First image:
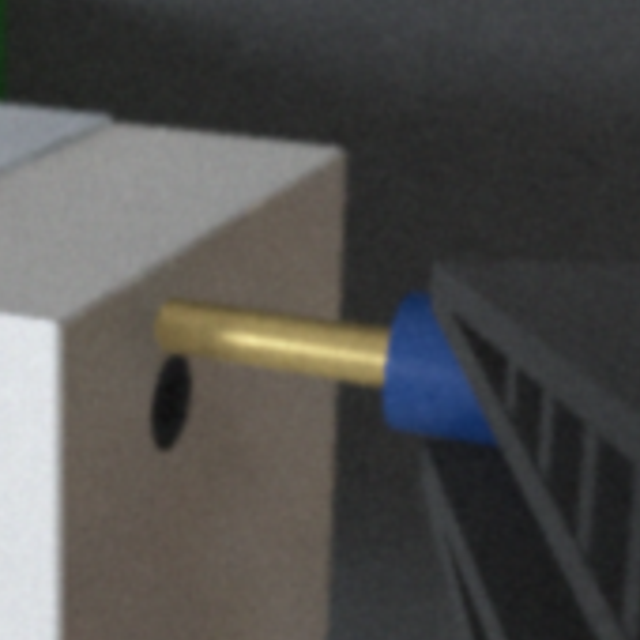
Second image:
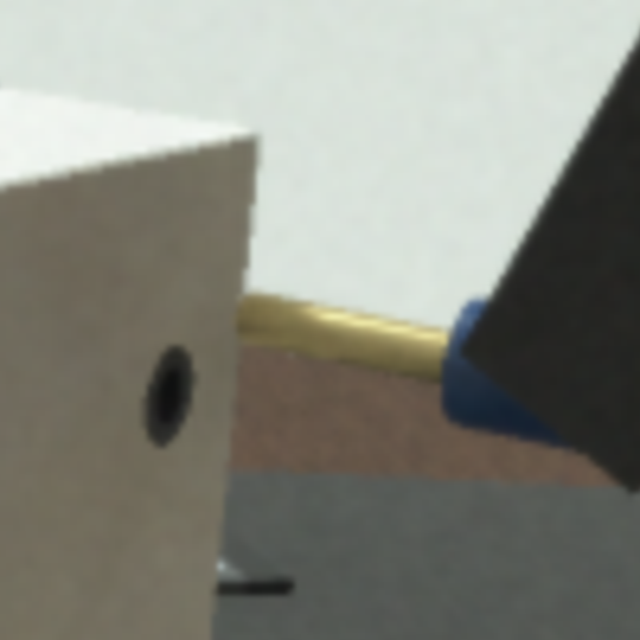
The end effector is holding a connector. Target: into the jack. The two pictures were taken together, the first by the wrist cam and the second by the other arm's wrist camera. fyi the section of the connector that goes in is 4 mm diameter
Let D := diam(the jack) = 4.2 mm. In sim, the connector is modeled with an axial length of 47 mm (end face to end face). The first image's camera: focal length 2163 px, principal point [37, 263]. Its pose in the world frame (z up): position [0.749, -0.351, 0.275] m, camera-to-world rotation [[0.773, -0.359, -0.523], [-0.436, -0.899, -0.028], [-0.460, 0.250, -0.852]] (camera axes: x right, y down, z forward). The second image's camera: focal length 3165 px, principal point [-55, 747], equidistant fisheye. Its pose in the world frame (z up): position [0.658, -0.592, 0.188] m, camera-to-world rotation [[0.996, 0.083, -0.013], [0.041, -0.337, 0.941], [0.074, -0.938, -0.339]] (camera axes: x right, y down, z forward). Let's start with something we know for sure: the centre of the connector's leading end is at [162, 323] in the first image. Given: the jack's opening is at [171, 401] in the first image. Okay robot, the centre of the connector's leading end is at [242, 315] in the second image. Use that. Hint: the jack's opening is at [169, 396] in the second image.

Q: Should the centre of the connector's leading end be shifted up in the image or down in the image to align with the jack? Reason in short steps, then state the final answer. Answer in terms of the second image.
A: Tip at [242, 315], jack at [169, 396]
Gap along the axis ≈ 1.5 mm
Pushed straight in, it lands at [224, 312]
Its miss has a component of 93.5 px up in the image
Scale that way ≈ 13.67 px/mm
Offset = 93.5 / 13.67 = 6.8 mm
=> down

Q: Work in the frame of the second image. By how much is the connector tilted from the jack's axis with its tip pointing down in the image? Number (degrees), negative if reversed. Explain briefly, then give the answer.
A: Tip at [242, 315]
10 mm back along its center line: [365, 340]
If it were straight, that would be at [365, 340]
The difference has a component of 0.0 px up in the image
At about 13.79 px/mm, that's 0.0 / 13.79 = 0.0 mm
Its back end leans asin(0.0 / 10) = 0° that way
=> 0

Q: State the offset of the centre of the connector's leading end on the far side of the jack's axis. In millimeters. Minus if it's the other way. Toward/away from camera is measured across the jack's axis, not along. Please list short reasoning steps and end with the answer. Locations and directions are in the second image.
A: The second image: tip at [242, 315], jack at [169, 396]
The first image: tip at [162, 323], jack at [171, 401]
Let g be the gap along the axis, d the offset away from the second image's camera, and s the offset downward in the second image
s ≈ -6.8 mm
In the second image it looks 4.1 mm out along the axis: 0.9 g + 0.44 d + 0.01 s = 4.1
In the first image it looks -5.4 mm across the axis (down is positive): -0.99 d - 0.14 s = -5.4
Solving: g = 1.5 mm, d = 6.4 mm
=> 6.4
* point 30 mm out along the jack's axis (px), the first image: [572, 470]
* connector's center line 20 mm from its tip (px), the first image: [434, 364]
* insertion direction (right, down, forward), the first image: [-0.89, -0.13, 0.44]
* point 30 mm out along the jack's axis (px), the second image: [555, 480]
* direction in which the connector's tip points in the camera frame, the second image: [-0.85, -0.24, 0.47]
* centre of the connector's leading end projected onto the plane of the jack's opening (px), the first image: [143, 320]

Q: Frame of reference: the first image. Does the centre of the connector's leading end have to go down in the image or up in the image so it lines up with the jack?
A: down

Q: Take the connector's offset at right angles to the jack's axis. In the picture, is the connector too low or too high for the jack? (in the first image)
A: It's too high in the picture.

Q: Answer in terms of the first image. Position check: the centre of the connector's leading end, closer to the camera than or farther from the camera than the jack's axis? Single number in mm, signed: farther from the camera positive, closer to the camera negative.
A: -7.6
